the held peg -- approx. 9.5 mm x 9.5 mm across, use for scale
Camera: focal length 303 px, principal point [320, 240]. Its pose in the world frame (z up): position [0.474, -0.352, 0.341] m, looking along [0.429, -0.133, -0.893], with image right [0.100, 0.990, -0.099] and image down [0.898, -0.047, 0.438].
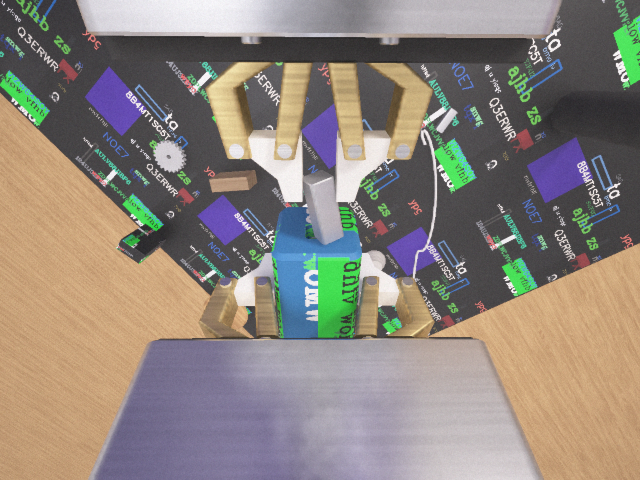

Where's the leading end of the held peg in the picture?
[329, 236]
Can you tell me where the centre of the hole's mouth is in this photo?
[318, 231]
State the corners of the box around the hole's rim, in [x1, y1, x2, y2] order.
[304, 224, 331, 238]
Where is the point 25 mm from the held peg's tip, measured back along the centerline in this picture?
[317, 179]
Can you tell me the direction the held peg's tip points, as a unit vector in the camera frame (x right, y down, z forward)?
[0.18, 0.80, 0.57]
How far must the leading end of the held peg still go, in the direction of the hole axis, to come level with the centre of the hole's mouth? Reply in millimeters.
1.2 mm
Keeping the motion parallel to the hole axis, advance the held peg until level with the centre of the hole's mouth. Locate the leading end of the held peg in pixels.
[328, 238]
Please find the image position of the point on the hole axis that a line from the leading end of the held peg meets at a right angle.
[318, 229]
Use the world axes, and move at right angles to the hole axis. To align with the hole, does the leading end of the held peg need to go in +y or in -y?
-y
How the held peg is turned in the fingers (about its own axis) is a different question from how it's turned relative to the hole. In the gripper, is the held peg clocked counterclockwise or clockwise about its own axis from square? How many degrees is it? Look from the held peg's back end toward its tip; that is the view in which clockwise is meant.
counterclockwise, 27 degrees
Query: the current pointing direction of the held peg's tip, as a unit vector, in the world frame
[0.98, 0.07, -0.17]
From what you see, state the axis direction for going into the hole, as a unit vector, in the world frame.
[0.98, -0.12, -0.15]
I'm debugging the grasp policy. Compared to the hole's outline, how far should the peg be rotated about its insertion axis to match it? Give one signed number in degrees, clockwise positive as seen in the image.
27°
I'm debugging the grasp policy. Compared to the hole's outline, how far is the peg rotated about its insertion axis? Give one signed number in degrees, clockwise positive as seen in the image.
-27°
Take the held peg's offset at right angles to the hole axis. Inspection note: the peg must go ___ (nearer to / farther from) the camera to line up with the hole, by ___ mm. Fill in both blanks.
Farther from, 5.0 mm
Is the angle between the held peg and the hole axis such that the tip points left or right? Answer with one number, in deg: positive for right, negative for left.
11
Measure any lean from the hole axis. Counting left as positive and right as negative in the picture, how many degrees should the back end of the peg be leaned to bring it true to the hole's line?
-11°
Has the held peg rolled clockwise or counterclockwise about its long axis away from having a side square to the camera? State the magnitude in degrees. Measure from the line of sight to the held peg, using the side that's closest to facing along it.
counterclockwise, 22 degrees
